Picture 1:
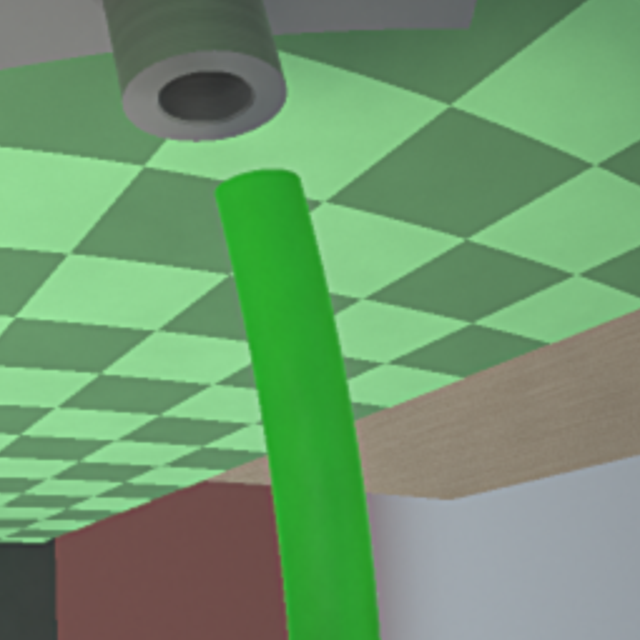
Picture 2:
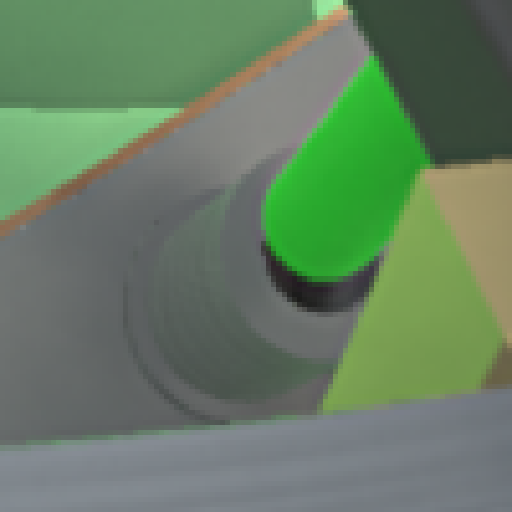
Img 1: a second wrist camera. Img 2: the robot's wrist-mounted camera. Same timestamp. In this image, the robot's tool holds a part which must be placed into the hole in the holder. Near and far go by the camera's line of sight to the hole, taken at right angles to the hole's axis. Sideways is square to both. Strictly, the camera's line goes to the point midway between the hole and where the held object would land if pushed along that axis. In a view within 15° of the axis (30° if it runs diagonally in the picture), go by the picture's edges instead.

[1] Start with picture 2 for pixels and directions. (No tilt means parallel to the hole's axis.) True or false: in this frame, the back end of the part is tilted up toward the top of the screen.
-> True

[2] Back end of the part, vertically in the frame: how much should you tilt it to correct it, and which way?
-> 5.7°, down

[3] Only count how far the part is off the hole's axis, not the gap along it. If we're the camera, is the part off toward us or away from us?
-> toward us

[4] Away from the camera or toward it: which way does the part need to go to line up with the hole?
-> away

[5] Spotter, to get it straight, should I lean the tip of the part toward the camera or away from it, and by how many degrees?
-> Toward the camera, 4.6°
